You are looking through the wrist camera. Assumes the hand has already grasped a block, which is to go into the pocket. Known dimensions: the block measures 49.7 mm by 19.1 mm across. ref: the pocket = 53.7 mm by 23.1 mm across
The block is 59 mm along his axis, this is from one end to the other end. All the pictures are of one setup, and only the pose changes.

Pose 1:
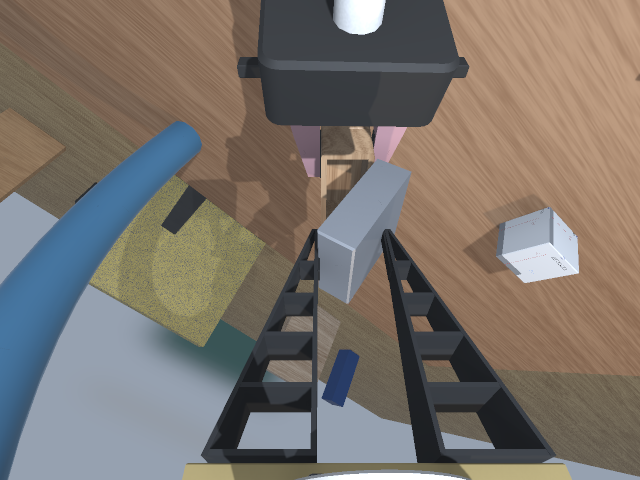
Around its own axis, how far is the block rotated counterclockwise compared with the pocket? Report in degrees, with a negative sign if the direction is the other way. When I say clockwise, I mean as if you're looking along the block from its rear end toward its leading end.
0.0

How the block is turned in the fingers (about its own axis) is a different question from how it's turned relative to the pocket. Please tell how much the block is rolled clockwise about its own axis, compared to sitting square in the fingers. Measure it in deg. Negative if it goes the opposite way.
-0.6

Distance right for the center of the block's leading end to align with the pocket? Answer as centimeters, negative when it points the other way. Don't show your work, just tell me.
-2.5
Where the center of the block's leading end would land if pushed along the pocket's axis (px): (385, 184)

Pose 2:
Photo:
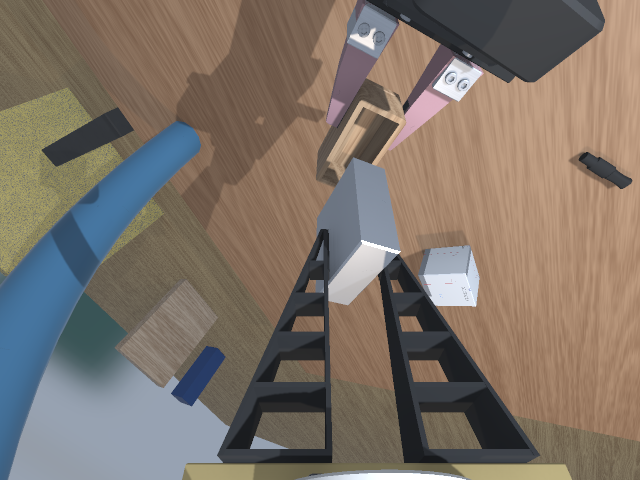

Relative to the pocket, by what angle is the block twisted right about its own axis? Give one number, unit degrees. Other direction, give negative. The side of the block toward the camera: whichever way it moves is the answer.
-1.6

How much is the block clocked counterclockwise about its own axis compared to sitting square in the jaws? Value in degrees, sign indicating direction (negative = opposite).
-22.9

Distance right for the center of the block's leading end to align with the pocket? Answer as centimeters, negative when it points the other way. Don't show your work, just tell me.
+0.7
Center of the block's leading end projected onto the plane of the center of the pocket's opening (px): (347, 170)
